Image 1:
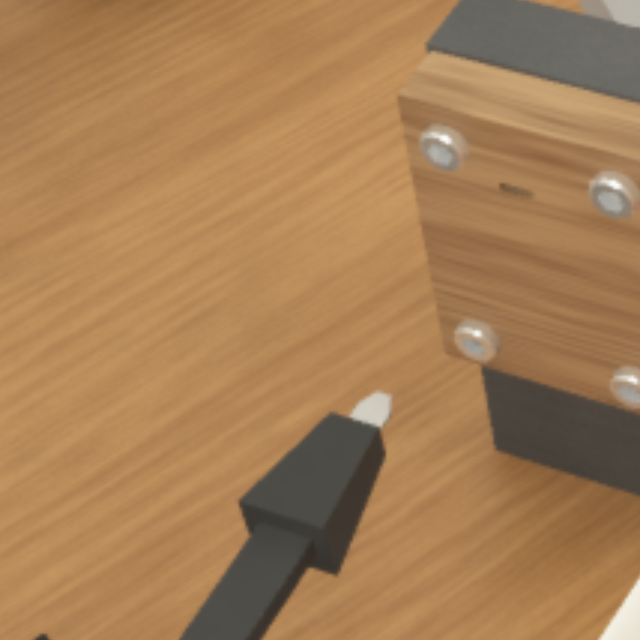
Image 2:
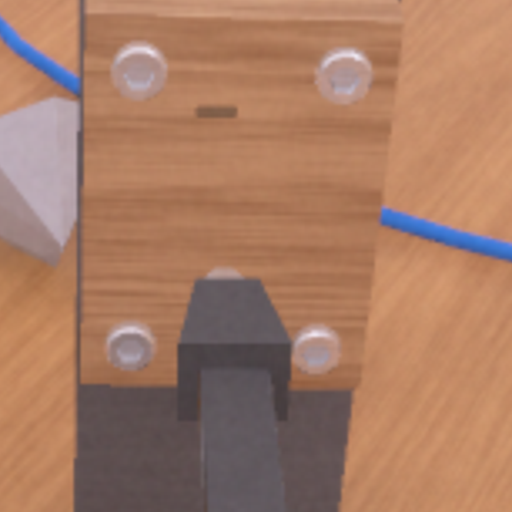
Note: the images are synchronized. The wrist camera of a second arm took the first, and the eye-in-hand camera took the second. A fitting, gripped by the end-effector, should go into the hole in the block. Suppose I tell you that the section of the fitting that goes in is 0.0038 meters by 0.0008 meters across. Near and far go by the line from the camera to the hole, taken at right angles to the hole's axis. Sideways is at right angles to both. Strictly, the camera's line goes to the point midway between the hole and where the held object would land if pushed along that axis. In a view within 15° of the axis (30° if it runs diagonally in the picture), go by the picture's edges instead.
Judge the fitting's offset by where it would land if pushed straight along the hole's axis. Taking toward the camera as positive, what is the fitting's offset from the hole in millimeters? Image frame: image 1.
-1.7 mm
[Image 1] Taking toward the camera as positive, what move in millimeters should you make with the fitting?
1.7 mm
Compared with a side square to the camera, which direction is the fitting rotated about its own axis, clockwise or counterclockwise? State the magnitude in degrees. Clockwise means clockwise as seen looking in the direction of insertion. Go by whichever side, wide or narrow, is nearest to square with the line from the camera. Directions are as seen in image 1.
Unclear from this view: probably between 1° counterclockwise and 35° counterclockwise. A closer look or another angle would help.
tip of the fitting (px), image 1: (384, 394)
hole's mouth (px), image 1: (516, 190)
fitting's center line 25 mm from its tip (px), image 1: (250, 594)
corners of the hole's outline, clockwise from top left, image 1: (498, 181), (533, 191), (534, 200), (500, 190)
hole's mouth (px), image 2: (216, 112)
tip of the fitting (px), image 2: (223, 270)
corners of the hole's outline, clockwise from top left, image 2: (195, 105), (237, 106), (236, 118), (195, 117)
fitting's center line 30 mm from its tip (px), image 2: (241, 464)
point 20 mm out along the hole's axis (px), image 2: (225, 205)
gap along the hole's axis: 29.1 mm
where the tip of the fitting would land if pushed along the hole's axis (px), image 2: (211, 127)
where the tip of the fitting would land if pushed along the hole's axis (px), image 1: (514, 200)
